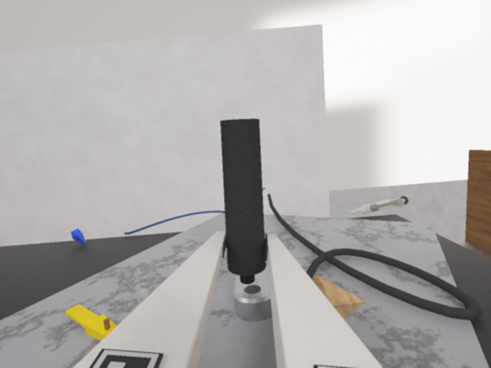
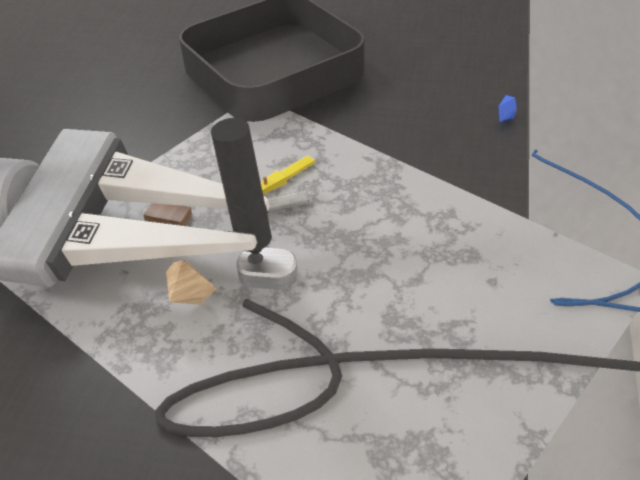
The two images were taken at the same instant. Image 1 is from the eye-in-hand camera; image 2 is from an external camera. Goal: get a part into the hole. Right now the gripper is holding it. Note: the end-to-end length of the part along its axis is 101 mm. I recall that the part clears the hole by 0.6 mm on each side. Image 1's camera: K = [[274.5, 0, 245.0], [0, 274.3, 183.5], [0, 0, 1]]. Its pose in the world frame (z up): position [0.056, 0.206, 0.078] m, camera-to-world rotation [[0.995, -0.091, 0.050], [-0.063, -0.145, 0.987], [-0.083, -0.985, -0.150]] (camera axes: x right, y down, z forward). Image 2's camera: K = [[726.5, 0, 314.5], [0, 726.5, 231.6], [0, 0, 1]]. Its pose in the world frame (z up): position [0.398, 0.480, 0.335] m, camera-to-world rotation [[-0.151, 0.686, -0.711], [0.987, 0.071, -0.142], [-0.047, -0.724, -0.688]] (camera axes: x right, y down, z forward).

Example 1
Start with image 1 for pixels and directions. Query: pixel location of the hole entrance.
(252, 289)

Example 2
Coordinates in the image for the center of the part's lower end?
(247, 280)

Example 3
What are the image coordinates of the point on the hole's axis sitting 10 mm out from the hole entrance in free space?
(251, 274)

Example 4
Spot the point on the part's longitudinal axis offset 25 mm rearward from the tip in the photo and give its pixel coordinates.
(245, 244)

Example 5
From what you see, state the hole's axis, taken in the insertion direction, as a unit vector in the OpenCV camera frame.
[0.08, 0.99, 0.15]

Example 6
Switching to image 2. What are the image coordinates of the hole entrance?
(255, 258)

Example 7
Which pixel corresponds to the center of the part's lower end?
(255, 249)

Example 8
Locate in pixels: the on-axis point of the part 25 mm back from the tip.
(250, 222)

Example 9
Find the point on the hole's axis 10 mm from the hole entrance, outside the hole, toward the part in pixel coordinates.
(253, 247)

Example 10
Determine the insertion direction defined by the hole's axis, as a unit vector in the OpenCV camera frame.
[0.05, 0.72, 0.69]

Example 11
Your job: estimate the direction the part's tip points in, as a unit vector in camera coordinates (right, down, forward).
[0.09, 0.70, 0.71]

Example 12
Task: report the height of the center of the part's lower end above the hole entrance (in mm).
6.2

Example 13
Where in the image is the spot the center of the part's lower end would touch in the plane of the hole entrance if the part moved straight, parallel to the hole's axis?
(256, 255)

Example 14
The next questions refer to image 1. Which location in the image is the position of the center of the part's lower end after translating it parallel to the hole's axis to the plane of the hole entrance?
(248, 289)

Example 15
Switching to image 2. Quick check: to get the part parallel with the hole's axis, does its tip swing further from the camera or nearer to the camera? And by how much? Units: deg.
1° nearer

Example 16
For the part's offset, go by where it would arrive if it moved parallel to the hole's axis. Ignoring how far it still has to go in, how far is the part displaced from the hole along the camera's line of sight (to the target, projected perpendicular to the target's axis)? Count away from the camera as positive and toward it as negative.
+2.5 mm

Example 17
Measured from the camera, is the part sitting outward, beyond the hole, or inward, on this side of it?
Outward

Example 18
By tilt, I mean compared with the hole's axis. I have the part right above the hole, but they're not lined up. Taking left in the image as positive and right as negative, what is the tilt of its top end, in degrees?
3°

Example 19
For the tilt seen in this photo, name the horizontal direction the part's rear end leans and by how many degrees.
Left, 3°

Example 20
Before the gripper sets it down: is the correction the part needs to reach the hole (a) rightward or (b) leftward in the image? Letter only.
b

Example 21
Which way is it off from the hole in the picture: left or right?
Right

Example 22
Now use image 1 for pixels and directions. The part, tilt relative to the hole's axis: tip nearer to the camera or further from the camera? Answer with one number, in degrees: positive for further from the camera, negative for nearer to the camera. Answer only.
+2

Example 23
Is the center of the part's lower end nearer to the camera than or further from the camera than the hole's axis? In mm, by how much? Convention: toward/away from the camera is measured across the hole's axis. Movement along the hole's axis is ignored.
0.3 mm further
